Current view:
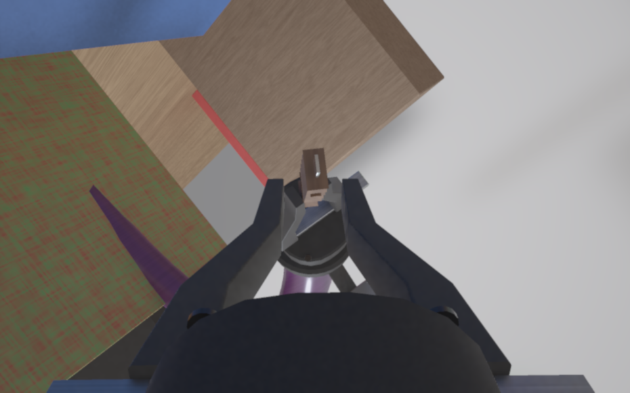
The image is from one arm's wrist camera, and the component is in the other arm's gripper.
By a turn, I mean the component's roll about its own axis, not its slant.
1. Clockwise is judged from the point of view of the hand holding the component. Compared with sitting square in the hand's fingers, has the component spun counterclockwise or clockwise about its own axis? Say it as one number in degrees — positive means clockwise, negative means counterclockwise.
-29

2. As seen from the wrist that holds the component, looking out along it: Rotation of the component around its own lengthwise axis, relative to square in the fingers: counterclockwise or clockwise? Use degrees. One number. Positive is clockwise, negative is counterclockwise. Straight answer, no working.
-29

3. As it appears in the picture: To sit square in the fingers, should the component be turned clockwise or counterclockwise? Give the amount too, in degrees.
29 degrees counterclockwise

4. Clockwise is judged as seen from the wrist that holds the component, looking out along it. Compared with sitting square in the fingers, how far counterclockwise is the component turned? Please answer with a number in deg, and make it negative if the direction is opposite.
29
